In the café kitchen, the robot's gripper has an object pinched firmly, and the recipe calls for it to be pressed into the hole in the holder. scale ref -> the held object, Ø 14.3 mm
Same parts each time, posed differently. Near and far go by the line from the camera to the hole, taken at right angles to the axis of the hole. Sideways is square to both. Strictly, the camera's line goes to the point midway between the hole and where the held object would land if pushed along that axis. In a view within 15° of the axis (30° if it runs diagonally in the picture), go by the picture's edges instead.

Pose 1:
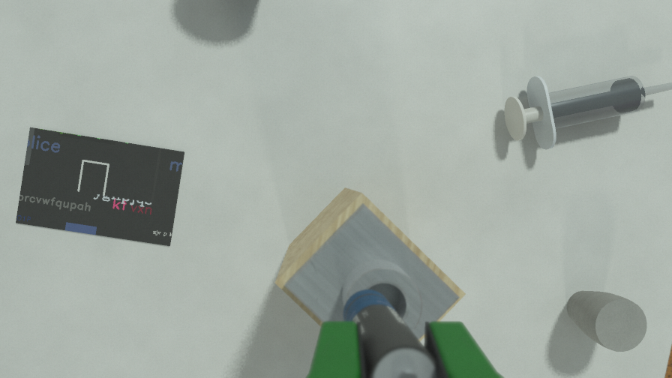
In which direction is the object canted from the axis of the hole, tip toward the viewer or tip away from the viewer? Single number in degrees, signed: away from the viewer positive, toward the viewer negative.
-1

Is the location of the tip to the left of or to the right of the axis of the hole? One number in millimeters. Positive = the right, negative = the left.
-5.6

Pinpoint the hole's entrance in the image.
[383, 306]

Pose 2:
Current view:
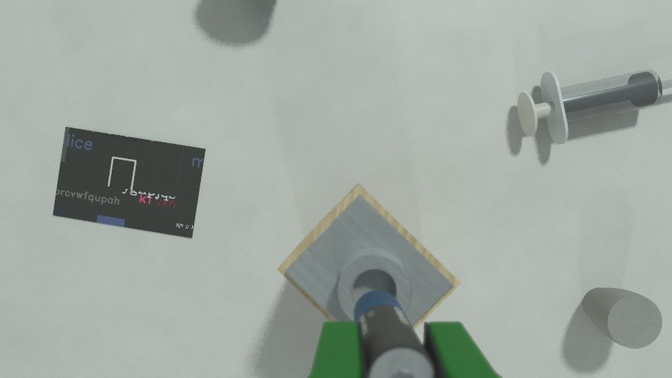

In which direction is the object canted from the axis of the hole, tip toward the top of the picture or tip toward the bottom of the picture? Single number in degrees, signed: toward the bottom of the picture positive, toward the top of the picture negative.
0

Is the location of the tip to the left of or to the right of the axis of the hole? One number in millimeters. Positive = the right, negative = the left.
0.0

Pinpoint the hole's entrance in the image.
[374, 291]

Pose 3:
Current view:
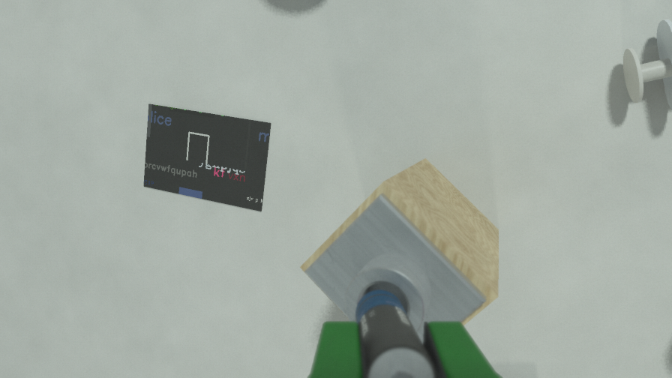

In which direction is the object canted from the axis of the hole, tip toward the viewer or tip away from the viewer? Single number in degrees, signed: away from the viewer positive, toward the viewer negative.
15

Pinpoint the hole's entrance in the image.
[383, 307]

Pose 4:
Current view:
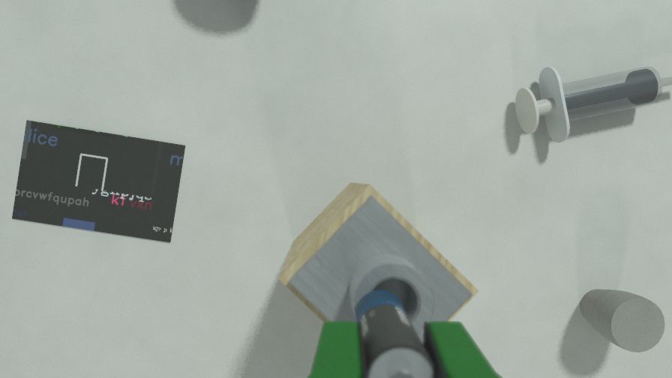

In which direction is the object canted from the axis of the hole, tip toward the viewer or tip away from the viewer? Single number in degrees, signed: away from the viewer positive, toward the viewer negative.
1

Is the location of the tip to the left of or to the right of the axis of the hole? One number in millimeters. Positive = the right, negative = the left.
-5.2

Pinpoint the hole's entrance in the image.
[393, 303]

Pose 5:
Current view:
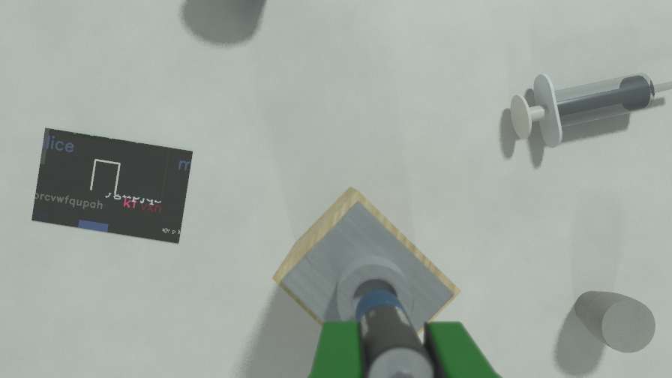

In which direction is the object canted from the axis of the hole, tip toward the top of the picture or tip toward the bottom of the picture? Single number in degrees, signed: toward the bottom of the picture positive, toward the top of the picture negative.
0

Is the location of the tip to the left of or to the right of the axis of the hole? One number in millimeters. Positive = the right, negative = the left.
0.0

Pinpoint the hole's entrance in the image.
[375, 302]

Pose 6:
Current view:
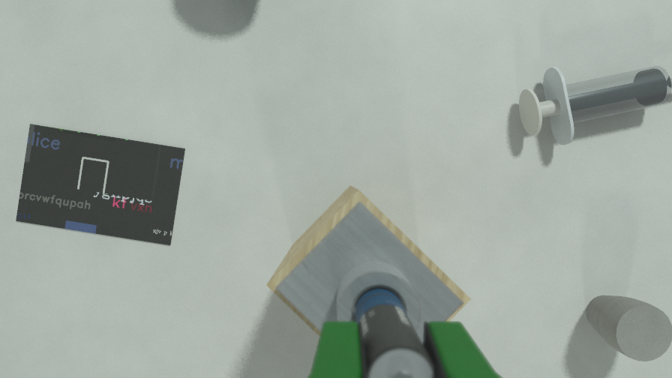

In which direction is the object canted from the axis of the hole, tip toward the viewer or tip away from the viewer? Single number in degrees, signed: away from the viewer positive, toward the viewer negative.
0

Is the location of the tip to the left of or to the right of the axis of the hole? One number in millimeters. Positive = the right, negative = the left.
0.0

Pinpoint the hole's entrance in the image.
[378, 312]
